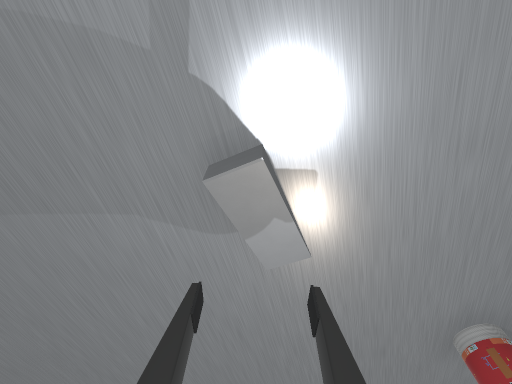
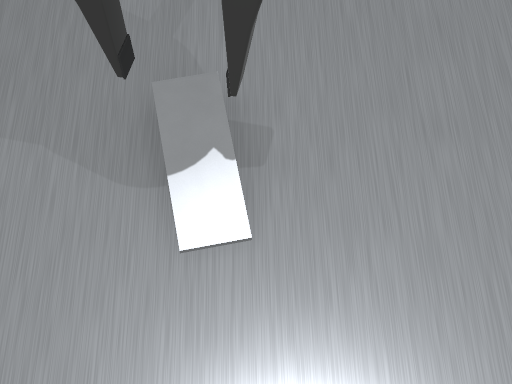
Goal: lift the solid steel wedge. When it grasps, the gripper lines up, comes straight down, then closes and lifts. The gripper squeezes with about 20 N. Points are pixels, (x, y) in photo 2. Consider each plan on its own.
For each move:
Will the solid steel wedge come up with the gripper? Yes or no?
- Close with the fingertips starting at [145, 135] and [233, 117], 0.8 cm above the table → Yes
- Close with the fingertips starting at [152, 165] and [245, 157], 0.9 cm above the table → Yes
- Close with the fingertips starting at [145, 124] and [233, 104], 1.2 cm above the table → Yes
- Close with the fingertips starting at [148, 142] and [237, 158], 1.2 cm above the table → No
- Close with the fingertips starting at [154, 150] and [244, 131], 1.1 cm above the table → Yes
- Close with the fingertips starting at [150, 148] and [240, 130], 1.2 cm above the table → Yes
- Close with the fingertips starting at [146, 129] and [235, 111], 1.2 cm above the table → Yes
